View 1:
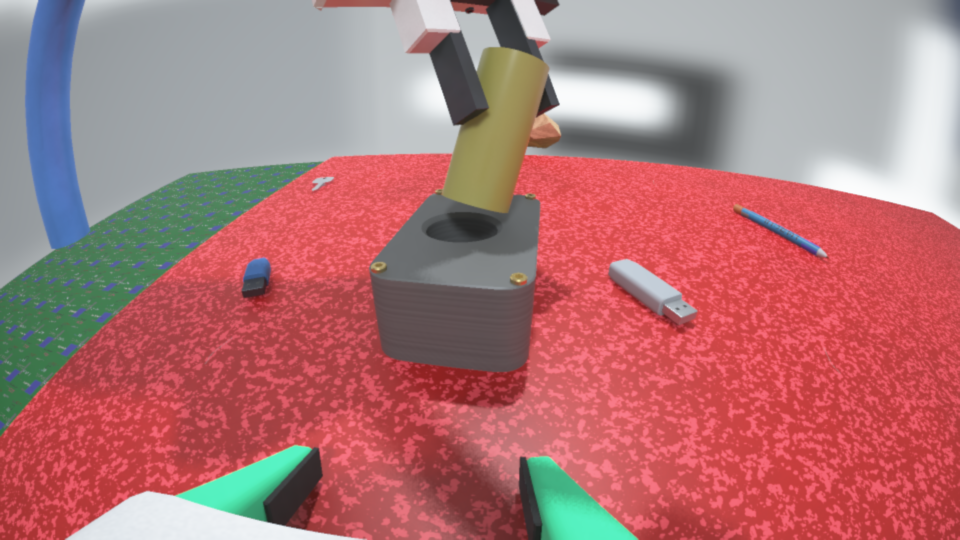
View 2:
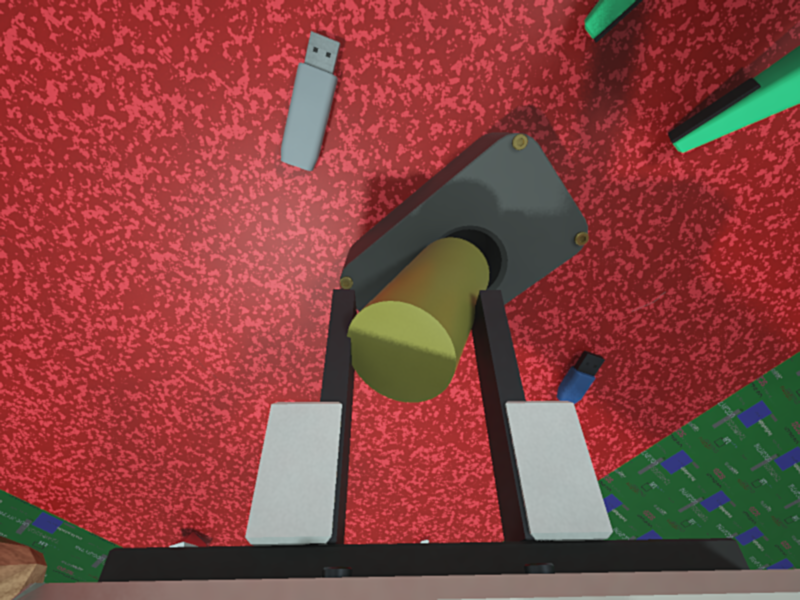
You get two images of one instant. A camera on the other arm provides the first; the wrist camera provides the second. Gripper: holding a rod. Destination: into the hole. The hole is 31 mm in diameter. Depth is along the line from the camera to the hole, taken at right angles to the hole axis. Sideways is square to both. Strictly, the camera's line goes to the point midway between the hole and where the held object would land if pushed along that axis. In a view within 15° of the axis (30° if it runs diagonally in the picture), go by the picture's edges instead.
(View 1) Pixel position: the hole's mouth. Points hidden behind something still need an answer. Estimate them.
[461, 225]
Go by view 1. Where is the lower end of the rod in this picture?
[474, 203]
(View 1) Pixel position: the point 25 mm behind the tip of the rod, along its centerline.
[490, 147]
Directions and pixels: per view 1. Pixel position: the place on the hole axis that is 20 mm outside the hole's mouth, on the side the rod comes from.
[461, 180]
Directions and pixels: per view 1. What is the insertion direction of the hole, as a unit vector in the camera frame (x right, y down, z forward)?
[0.00, 0.88, 0.47]
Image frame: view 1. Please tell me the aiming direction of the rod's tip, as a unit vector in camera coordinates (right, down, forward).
[-0.27, 0.93, 0.24]
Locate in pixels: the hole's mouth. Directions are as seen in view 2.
[466, 266]
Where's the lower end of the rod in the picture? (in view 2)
[451, 273]
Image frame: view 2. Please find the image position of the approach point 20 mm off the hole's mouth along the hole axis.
[476, 283]
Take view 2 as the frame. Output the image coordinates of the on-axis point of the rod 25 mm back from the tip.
[436, 296]
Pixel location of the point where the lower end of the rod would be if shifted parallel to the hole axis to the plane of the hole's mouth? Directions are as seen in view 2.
[448, 267]
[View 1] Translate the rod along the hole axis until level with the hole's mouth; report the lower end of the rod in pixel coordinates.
[474, 221]
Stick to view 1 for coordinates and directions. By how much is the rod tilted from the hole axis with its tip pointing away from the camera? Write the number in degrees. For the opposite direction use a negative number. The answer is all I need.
-13
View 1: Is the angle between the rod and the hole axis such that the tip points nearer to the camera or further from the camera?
Nearer
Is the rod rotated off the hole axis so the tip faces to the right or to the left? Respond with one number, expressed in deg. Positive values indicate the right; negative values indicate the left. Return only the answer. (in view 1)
-16
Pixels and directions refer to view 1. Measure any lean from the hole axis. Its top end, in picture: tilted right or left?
right
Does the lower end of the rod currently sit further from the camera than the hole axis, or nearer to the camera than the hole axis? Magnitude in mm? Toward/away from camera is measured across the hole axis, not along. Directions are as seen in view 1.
Further, 5.2 mm
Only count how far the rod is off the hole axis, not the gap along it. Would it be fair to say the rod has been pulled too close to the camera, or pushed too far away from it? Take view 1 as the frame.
pushed
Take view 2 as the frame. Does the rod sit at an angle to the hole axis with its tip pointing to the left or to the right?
Right
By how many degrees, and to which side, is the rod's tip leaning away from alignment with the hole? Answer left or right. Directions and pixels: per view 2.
18 degrees, right
